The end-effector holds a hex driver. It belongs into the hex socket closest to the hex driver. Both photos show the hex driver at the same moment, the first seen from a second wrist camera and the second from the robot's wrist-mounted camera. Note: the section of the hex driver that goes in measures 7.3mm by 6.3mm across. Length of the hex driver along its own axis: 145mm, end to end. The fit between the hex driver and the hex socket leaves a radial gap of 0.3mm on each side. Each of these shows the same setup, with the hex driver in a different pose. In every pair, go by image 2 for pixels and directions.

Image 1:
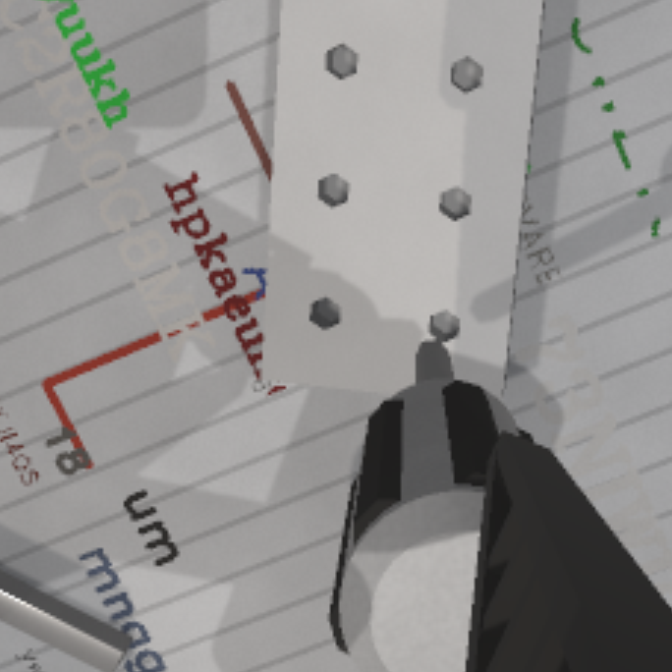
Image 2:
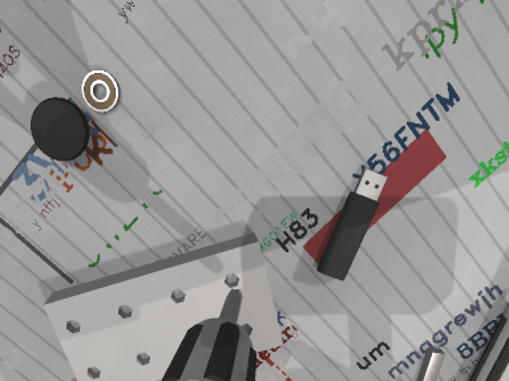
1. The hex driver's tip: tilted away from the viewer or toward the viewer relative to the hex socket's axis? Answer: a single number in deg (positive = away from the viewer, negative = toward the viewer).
7
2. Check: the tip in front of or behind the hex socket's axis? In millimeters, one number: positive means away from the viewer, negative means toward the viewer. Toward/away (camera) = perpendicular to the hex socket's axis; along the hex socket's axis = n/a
0.1
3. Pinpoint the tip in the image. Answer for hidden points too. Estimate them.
(235, 295)
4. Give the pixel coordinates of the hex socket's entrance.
(231, 280)

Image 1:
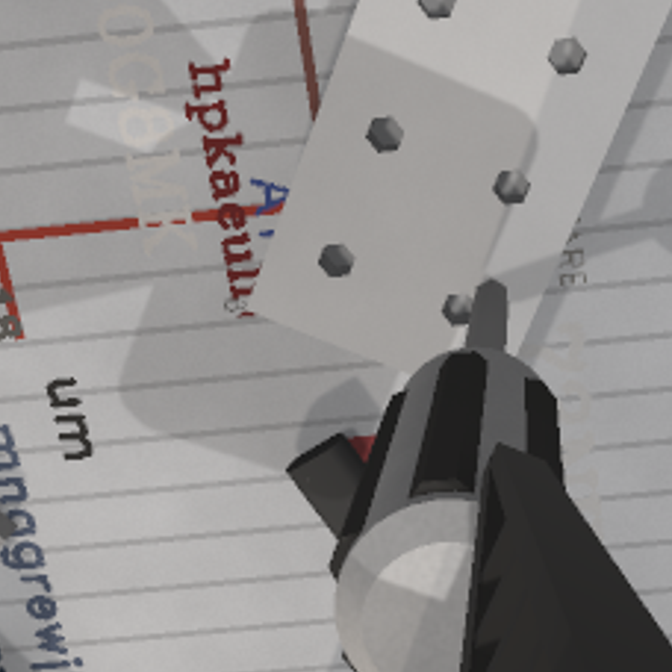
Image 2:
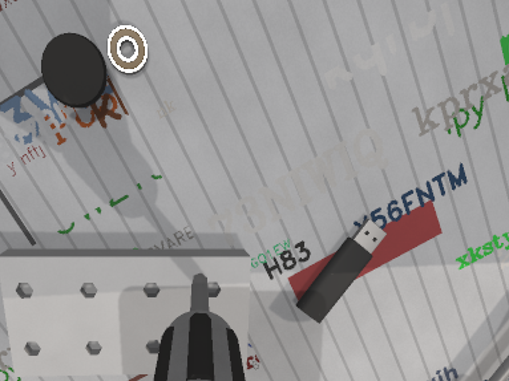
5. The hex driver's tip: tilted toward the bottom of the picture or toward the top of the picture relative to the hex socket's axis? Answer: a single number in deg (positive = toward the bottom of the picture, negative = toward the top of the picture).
-1
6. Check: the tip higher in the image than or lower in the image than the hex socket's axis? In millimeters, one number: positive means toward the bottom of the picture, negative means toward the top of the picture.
-4.9
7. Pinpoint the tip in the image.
(199, 280)
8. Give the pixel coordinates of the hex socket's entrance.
(212, 289)

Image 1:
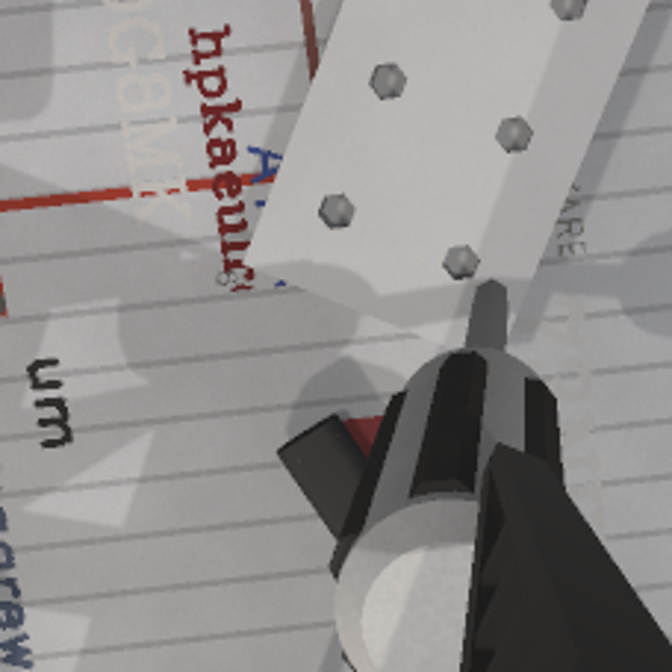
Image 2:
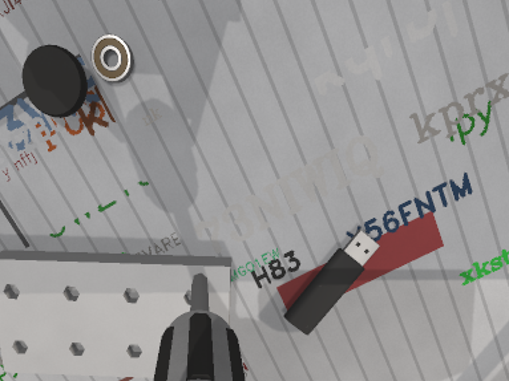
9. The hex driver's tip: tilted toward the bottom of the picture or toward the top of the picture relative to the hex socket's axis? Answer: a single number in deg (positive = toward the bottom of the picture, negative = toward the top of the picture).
0
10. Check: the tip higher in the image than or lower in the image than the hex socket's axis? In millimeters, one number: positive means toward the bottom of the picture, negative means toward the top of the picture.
-8.3
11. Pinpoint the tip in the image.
(199, 280)
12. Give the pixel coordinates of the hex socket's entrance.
(191, 297)

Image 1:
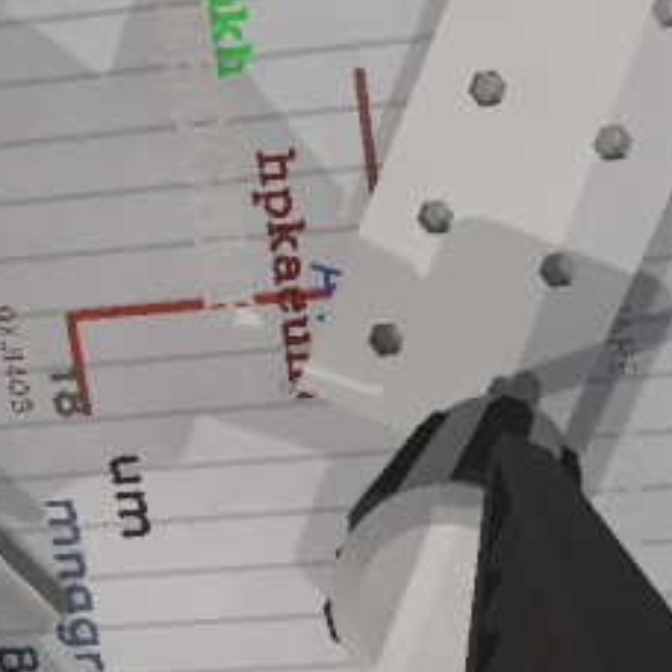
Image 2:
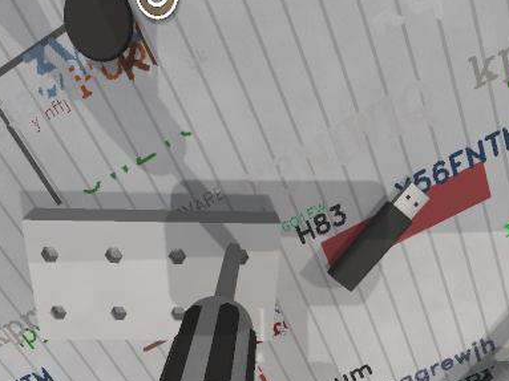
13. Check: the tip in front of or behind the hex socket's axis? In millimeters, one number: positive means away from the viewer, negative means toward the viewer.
-4.1
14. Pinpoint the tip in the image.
(234, 250)
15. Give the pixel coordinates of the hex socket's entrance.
(240, 257)

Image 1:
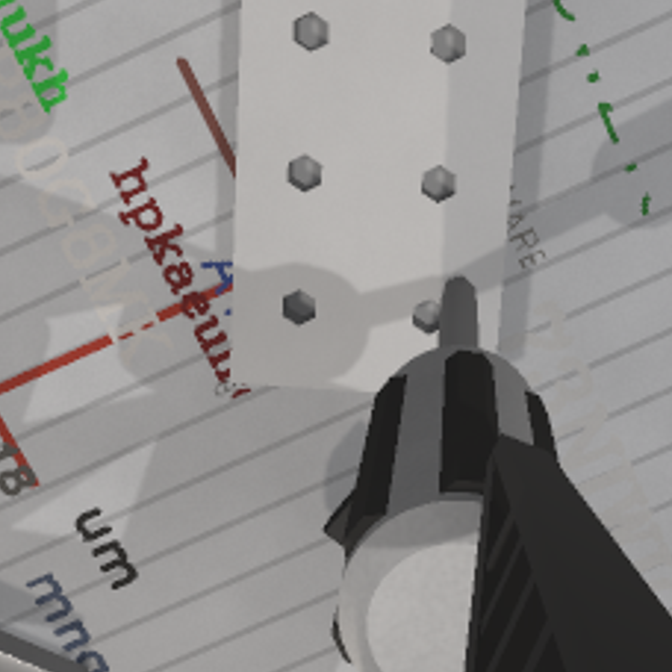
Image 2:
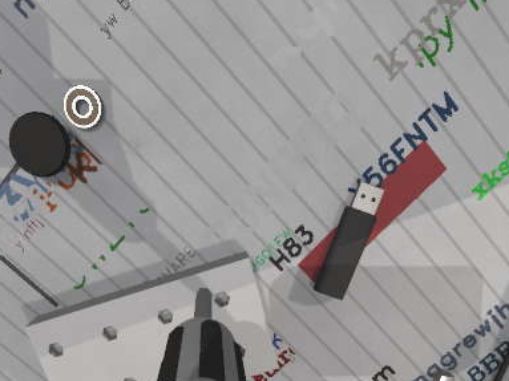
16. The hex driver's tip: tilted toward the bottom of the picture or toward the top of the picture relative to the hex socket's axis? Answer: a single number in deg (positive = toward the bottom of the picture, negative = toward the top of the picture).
0
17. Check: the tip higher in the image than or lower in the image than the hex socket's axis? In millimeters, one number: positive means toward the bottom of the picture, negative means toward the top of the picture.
-3.4
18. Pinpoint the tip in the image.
(203, 294)
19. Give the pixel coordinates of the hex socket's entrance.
(221, 299)
